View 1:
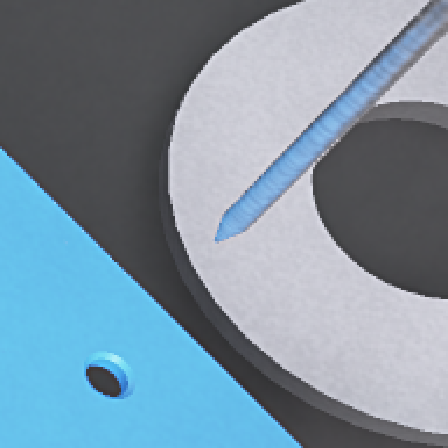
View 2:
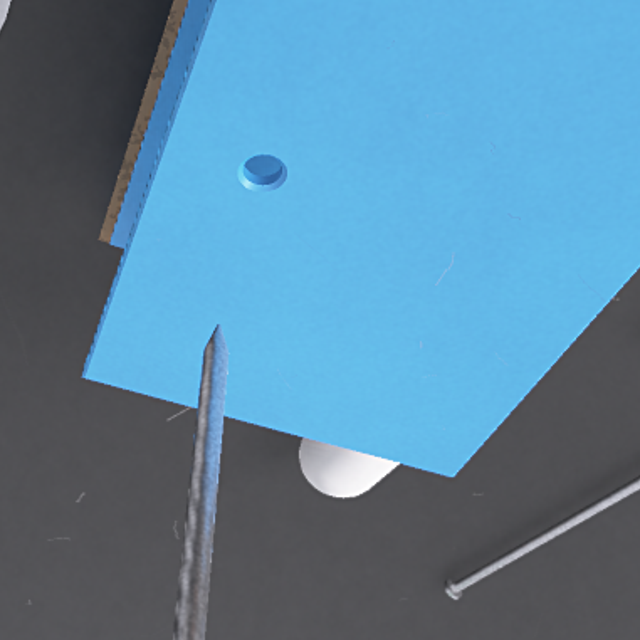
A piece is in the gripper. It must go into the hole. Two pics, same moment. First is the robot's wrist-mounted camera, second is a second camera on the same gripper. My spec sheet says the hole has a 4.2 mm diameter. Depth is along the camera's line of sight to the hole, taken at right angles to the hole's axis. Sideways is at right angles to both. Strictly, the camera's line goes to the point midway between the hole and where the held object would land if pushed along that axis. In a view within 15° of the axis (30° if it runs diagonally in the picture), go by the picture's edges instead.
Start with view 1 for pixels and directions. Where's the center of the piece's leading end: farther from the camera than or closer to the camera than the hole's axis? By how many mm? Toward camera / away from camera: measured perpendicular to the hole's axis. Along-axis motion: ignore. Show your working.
View 1: tip at [215, 241], hole at [109, 375]
View 2: tip at [218, 325], hole at [262, 173]
Let g be the gap along the axis, d the offset away from view 1's camera, and s the offset downward in view 1
s ≈ -1.8 mm
In view 1 it looks 15.1 mm out along the axis: 0.6 g + 0.8 d + 0.01 s = 15.1
In view 2 it looks -3.1 mm across the axis (right is positive): -0.99 d + 0.16 s = -3.1
Solving: g = 21.4 mm, d = 2.8 mm
Answer: Farther, 2.8 mm
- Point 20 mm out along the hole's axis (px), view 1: [208, 279]
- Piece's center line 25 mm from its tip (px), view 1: [381, 74]
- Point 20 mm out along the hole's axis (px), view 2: [253, 307]
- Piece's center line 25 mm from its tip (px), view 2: [196, 559]
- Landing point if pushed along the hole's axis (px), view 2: [232, 181]
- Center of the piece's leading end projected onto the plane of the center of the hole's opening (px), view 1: [111, 346]
